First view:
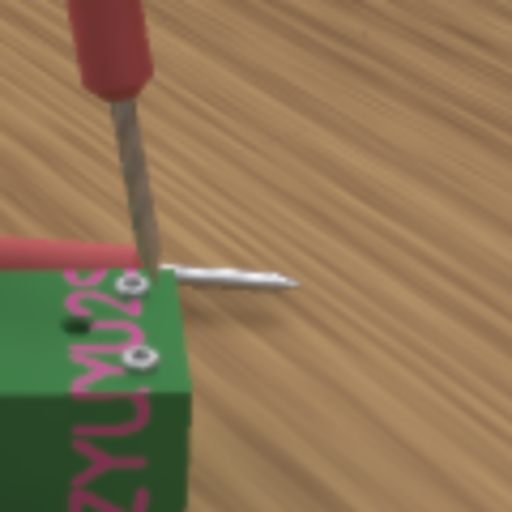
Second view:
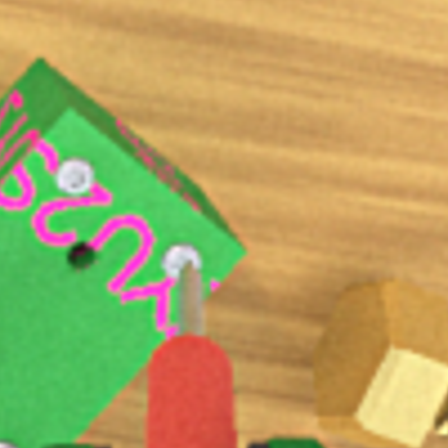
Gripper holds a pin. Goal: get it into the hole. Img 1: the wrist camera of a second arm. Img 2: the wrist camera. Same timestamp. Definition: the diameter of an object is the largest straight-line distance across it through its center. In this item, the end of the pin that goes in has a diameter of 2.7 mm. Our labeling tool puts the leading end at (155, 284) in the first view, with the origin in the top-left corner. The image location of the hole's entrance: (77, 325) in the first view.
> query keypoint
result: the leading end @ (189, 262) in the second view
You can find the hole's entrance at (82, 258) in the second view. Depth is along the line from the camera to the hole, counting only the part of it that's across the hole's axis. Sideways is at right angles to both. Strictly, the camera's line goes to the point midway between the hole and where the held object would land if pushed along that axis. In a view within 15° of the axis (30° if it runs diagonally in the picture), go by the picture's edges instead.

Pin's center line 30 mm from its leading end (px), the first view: (107, 20)
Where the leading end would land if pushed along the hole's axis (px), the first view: (153, 350)
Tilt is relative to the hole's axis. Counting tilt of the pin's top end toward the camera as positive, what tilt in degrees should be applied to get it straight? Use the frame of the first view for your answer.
8°
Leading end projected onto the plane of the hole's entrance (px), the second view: (169, 231)
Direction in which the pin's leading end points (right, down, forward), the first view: [0.20, 0.87, 0.45]
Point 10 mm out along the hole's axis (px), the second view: (99, 294)
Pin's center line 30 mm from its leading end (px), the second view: (190, 406)
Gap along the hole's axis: 8.8 mm
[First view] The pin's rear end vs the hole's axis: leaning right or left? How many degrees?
Left, 11°
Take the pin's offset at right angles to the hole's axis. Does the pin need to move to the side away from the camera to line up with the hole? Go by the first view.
Yes
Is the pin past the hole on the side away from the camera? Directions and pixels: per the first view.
No
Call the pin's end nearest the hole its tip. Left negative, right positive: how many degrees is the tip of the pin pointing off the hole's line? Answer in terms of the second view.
13°
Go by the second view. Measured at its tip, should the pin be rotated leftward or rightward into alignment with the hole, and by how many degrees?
Leftward, 13°
